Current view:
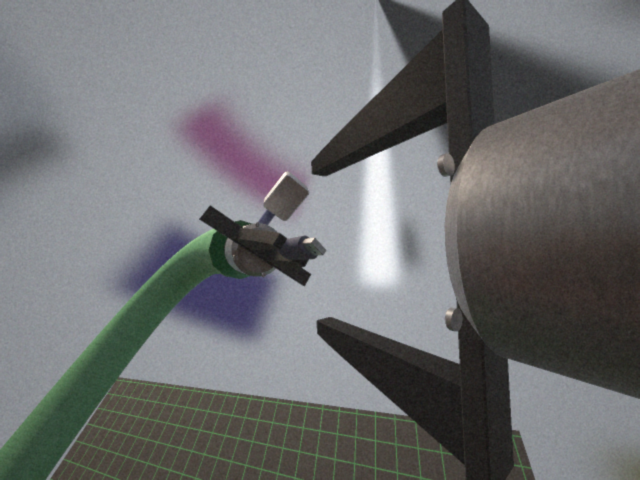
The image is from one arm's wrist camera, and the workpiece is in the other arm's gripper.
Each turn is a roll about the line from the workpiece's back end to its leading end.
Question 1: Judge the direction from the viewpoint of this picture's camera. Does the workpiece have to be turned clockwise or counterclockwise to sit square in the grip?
counterclockwise
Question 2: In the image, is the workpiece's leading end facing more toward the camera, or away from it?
toward
